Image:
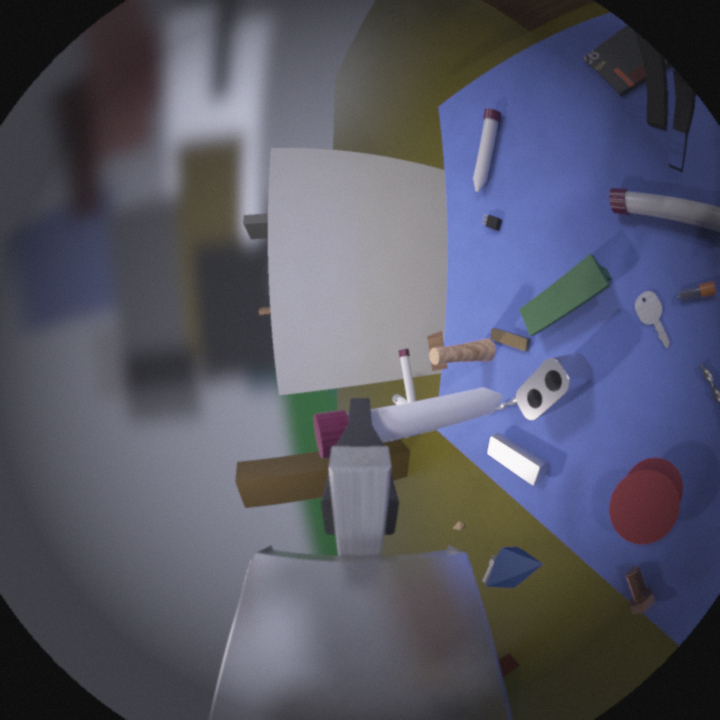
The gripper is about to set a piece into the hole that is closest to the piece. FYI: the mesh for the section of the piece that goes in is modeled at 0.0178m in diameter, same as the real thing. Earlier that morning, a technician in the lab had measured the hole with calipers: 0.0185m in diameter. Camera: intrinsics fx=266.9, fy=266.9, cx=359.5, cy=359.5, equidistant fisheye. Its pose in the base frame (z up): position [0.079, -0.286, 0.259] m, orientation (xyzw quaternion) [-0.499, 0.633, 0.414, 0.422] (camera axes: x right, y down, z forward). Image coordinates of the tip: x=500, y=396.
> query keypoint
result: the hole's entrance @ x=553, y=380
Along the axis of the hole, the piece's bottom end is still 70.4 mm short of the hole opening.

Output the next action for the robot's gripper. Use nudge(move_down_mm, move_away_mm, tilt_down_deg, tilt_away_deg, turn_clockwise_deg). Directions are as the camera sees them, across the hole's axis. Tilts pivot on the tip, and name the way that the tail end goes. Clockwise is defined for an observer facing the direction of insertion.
nudge(0.0, 0.2, 0, 0, 0)

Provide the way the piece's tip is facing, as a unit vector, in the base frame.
[0.00, 0.00, -1.00]

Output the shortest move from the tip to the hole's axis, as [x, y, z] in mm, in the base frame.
[0.0, 0.2, 0.0]

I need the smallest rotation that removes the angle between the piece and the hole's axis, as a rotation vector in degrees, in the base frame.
[0, 0, 0]

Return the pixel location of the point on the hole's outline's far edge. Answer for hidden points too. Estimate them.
x=545, y=383

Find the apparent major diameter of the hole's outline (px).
22 px

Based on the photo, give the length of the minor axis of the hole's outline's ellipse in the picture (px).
17 px

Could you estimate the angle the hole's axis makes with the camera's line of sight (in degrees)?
32.4°

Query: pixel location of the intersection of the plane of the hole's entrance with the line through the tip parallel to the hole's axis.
x=553, y=380
